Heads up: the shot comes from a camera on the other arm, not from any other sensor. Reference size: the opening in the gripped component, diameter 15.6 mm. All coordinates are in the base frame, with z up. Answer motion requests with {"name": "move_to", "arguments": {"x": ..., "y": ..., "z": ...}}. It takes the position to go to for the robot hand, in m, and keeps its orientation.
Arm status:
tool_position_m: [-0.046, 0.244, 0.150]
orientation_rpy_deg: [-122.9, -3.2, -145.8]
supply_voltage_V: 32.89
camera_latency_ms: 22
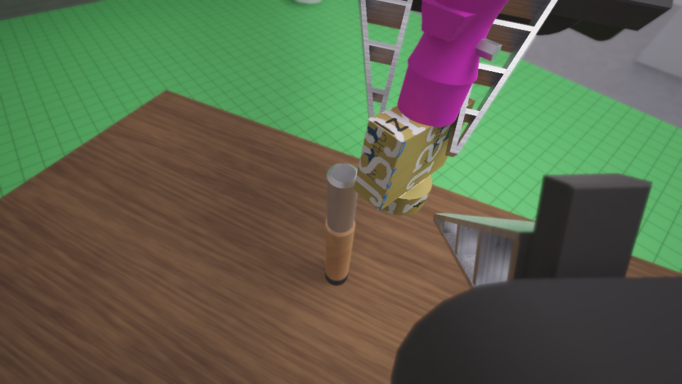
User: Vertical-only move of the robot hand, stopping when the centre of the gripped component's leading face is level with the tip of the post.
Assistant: {"name": "move_to", "arguments": {"x": -0.046, "y": 0.244, "z": 0.147}}
